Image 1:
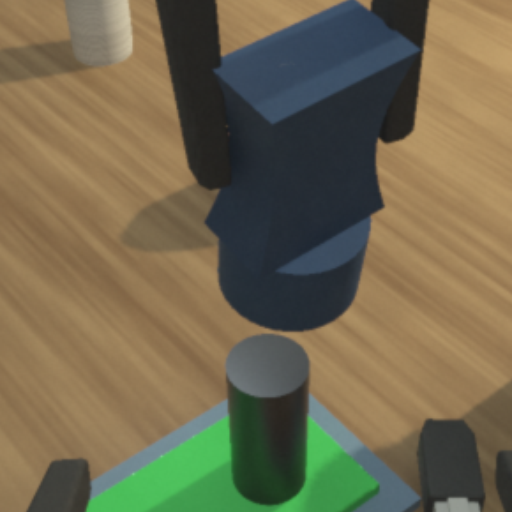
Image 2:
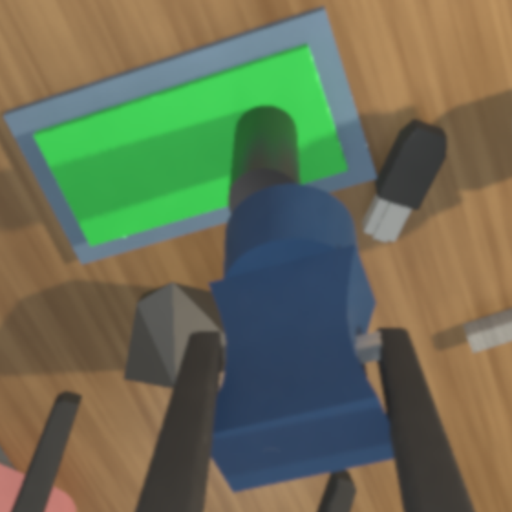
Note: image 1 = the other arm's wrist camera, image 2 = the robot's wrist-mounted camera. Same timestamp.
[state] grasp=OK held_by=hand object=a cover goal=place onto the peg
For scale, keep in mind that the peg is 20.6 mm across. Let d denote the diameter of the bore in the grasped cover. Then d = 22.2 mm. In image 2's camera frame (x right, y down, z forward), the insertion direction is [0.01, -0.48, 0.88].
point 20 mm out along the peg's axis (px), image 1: (266, 306)
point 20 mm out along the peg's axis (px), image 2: (263, 239)
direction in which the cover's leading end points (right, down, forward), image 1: [-0.04, 0.61, 0.79]
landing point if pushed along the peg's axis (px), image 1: (287, 347)
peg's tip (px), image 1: (267, 364)
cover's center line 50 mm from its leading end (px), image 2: (298, 394)
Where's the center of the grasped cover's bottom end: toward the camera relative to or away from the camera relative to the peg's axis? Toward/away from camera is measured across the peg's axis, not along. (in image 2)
toward
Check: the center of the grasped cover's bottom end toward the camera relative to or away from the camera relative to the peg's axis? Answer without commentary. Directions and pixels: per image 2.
toward
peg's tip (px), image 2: (264, 201)
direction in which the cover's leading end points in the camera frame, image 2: [-0.01, -0.60, 0.80]
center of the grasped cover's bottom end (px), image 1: (288, 275)
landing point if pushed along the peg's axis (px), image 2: (288, 189)
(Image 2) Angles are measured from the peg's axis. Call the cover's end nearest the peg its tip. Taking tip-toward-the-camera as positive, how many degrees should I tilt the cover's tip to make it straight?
-8.5 degrees
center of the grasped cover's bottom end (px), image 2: (289, 235)
